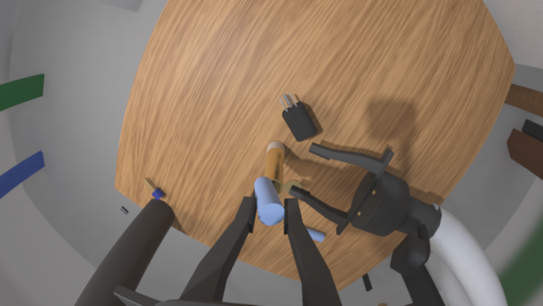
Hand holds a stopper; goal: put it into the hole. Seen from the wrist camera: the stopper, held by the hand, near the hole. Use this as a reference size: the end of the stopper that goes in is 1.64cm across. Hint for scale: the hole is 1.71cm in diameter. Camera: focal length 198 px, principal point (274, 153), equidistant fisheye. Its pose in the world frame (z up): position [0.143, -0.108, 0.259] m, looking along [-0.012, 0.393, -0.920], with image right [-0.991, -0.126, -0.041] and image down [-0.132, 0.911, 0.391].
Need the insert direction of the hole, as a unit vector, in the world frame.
[0.00, 0.00, -1.00]

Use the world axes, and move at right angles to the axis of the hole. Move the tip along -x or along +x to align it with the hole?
-x

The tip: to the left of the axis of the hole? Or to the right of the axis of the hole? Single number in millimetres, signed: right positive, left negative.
-8.7

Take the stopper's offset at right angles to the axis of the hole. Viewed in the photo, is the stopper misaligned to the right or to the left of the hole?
Left

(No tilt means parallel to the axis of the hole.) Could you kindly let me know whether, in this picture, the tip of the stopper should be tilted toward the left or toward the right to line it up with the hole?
The tip should be tilted toward the right.

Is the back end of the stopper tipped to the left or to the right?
right

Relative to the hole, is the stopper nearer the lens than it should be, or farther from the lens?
Nearer

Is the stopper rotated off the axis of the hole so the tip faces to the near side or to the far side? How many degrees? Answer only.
far side, 7 degrees

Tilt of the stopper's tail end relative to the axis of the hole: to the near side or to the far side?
near side

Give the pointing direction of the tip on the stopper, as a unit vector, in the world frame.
[0.20, 0.13, -0.97]

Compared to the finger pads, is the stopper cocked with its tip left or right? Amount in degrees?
left, 12 degrees

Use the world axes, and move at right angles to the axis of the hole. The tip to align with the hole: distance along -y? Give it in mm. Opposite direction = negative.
-13.8
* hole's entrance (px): (272, 188)
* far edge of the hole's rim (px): (271, 195)
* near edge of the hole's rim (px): (273, 180)
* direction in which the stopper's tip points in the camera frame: [-0.17, -0.29, 0.94]
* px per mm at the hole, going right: 1.1
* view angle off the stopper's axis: 27 degrees
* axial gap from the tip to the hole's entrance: 17.9 mm
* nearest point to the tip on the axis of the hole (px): (271, 199)
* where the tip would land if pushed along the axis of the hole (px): (265, 174)
